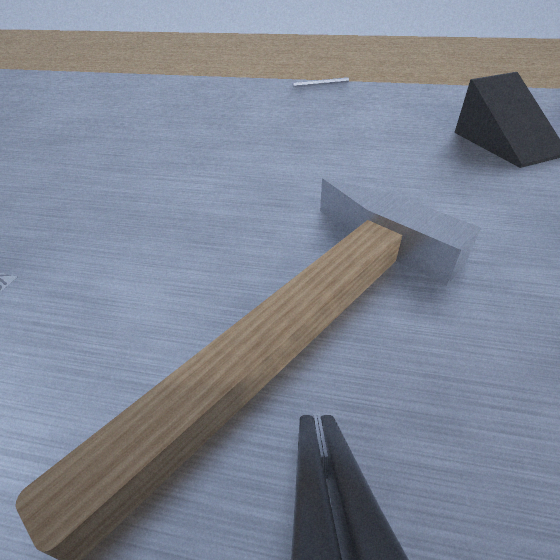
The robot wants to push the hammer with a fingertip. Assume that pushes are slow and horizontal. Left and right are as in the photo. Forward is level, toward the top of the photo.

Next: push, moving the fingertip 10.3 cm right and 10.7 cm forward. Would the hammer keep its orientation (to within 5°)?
No.
